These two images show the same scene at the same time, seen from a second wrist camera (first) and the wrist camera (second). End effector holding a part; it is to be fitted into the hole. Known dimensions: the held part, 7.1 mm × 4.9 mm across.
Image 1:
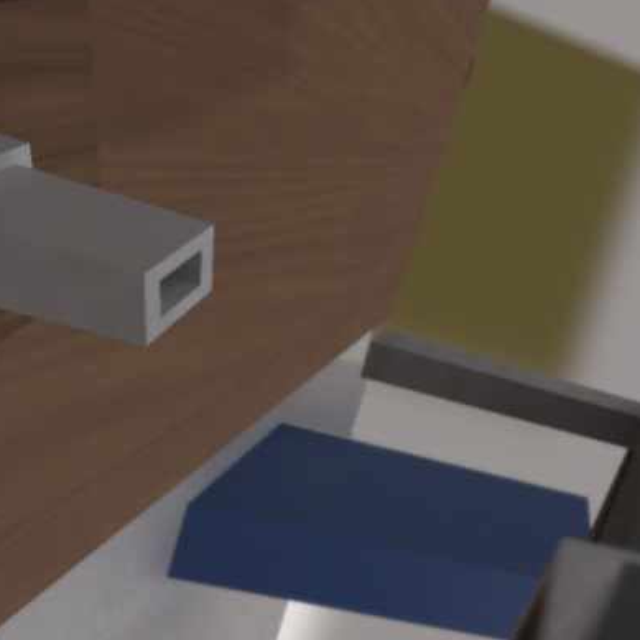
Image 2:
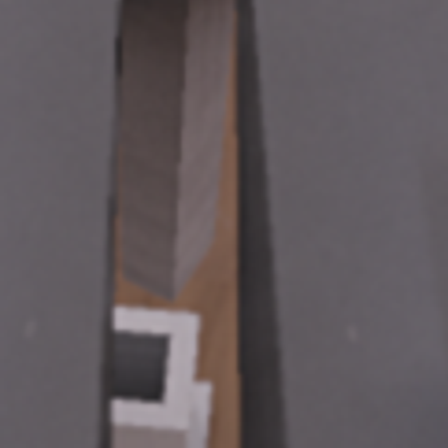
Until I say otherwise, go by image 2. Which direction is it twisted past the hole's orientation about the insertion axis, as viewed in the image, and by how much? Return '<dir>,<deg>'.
clockwise,24
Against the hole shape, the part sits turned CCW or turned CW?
CW
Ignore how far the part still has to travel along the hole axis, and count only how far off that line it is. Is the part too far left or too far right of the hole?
right
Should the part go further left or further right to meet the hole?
left
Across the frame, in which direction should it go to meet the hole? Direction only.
left
